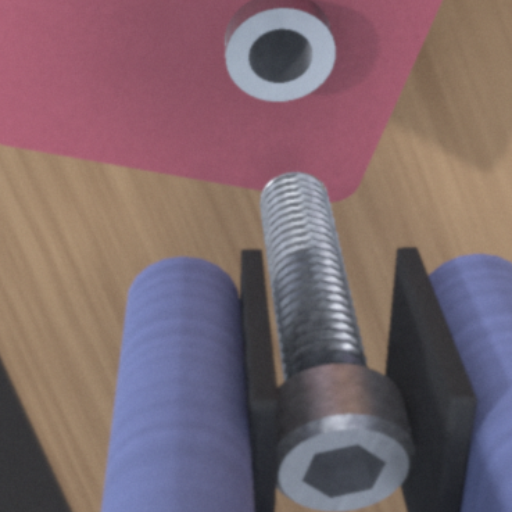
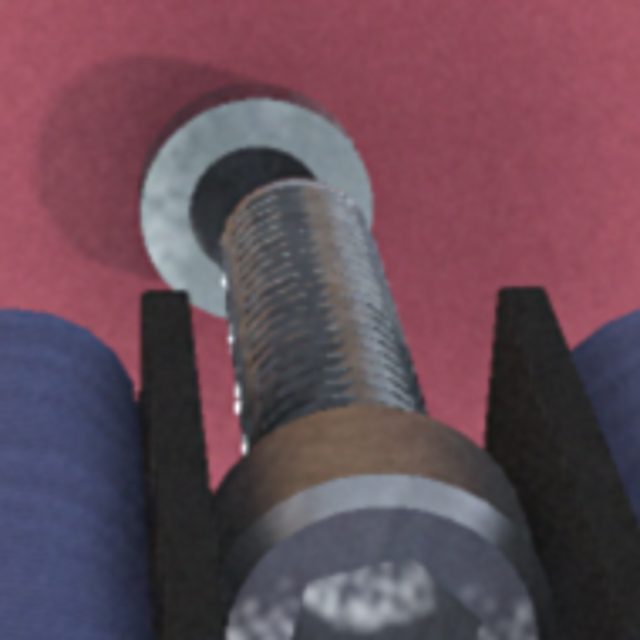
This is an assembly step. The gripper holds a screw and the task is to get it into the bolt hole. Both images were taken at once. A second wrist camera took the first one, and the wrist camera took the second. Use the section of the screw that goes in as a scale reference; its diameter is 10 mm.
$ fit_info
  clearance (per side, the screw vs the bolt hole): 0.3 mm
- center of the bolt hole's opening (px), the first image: x=280, y=56
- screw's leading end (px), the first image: x=293, y=197
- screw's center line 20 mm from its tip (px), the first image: x=310, y=293
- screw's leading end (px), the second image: x=295, y=247
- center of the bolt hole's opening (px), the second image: x=257, y=212
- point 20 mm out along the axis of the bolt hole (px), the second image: x=281, y=297
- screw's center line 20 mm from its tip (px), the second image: x=324, y=381
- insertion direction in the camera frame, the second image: [-0.01, -0.22, 0.98]
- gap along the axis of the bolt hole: 28.1 mm
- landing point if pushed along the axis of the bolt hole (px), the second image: x=258, y=135
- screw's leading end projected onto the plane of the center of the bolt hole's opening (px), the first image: x=278, y=87
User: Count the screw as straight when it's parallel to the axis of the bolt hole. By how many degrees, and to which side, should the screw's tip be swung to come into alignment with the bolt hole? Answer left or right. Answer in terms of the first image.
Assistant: 2 degrees, right
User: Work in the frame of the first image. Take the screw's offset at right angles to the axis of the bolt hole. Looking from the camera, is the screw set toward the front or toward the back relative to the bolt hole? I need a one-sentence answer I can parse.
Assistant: It is set toward the back.
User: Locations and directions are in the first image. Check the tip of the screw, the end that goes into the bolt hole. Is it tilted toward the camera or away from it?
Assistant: Away from it
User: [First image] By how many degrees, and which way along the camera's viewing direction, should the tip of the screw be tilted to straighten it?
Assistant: 4° toward the camera
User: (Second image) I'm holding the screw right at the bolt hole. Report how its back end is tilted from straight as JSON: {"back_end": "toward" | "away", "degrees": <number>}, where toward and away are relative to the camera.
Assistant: {"back_end": "away", "degrees": 3}
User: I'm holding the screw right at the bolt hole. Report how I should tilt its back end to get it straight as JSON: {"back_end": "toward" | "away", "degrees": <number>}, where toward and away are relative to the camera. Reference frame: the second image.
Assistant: {"back_end": "toward", "degrees": 3}
